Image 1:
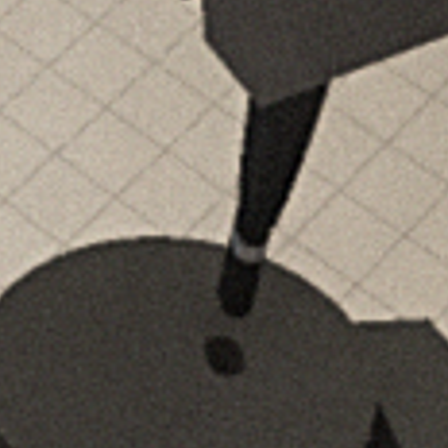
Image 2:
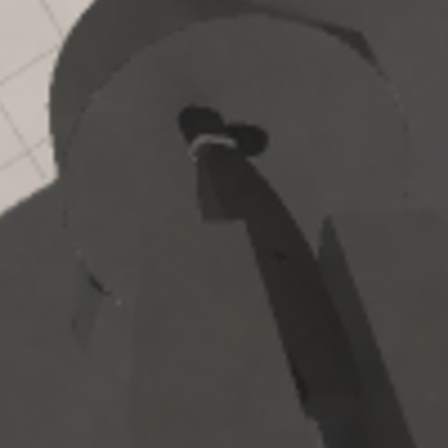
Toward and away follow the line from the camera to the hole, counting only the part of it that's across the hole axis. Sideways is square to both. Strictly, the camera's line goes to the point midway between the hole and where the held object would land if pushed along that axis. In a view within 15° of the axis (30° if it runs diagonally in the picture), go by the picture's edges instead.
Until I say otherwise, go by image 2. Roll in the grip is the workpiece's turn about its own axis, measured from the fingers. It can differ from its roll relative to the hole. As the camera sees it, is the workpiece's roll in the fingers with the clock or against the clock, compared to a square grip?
with the clock

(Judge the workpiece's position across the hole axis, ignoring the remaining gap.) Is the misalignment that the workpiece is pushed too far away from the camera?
No

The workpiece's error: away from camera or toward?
Toward the camera.

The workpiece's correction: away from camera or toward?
Away from the camera.

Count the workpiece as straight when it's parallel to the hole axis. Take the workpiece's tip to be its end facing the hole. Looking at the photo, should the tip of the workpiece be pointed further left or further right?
It should be pointed further right.

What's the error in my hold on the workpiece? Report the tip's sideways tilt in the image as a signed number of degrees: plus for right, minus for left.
-3°

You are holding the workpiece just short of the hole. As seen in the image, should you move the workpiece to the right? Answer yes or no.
Yes

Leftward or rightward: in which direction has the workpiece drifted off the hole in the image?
Leftward
